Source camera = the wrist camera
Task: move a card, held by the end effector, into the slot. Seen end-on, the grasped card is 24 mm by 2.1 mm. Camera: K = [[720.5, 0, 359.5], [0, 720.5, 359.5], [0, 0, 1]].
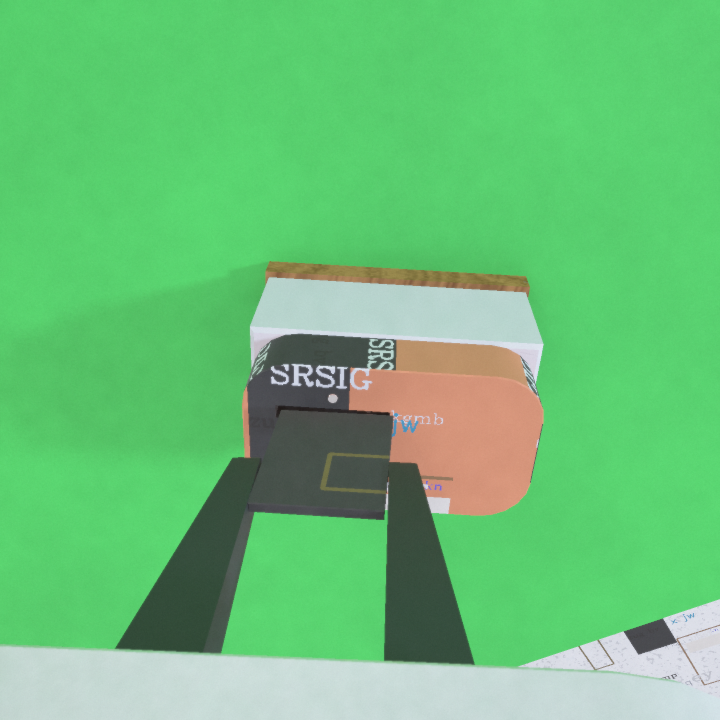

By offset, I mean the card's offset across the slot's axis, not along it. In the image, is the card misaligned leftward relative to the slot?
No
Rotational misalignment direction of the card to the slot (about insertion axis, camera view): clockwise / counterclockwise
counterclockwise
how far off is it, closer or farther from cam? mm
closer, 2.3 mm
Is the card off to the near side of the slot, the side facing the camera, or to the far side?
near
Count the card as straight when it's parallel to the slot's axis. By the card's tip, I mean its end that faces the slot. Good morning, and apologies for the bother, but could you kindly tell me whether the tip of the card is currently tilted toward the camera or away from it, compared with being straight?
Away
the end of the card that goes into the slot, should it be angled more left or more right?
left
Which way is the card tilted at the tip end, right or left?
Right
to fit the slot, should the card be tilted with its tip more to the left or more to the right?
left
